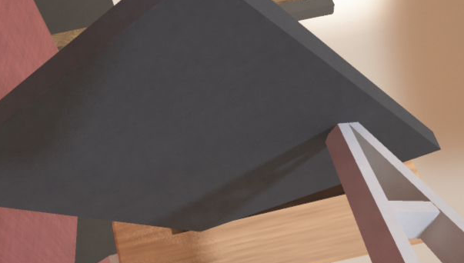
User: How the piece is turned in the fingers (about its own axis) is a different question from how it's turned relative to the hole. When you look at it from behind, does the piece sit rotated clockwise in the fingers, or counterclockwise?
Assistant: counterclockwise
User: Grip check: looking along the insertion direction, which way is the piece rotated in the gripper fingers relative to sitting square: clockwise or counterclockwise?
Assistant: Counterclockwise
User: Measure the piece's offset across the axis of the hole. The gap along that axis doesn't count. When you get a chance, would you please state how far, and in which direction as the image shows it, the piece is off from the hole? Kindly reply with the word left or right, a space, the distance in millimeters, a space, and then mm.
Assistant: right 4 mm
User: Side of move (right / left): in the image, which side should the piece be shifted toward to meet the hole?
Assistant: Left
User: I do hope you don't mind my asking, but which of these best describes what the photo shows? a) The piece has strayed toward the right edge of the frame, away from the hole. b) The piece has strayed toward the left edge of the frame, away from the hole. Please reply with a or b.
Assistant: a
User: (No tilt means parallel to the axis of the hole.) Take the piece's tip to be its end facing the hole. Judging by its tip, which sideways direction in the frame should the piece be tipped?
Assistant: Left
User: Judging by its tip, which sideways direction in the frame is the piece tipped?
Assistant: Right
